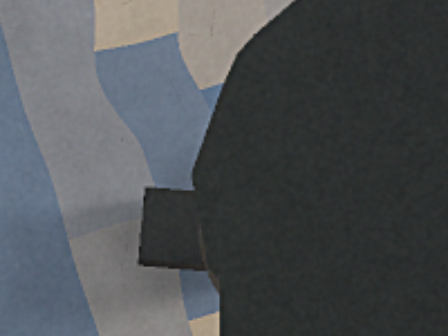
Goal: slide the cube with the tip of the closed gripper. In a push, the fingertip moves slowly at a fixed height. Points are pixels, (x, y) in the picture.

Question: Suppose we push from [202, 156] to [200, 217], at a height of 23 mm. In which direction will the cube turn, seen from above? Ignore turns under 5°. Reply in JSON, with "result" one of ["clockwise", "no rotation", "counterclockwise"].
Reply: {"result": "clockwise"}
